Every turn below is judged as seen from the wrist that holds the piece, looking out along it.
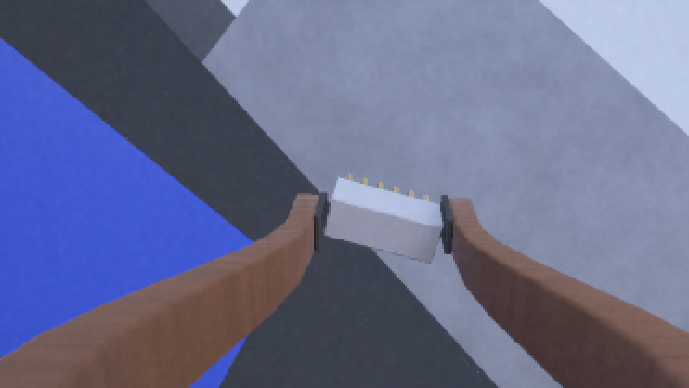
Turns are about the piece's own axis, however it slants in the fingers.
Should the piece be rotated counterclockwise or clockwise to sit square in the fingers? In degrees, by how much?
Counterclockwise, 14 degrees
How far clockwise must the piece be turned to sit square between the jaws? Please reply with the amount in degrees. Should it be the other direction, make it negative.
-14
